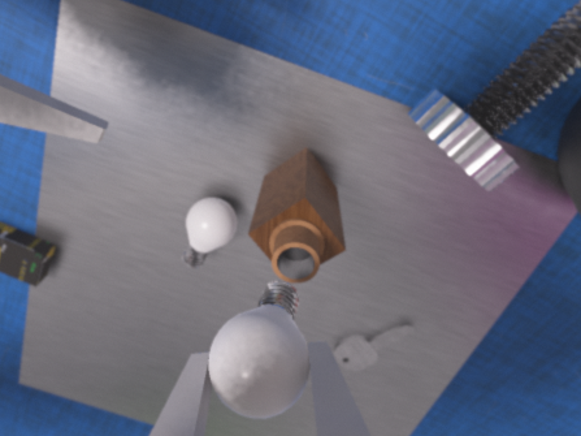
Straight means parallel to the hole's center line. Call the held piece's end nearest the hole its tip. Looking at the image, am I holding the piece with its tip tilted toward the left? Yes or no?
No
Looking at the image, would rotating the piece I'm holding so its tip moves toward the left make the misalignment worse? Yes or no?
No
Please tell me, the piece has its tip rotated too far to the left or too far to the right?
Too far to the right.
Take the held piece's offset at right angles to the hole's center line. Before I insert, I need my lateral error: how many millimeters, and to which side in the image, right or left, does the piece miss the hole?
3.7 mm, left
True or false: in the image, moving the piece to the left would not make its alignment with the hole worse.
False
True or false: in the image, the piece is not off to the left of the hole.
False
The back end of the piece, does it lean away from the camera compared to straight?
Yes
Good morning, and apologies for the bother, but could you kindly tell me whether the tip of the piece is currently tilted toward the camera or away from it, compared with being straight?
Toward
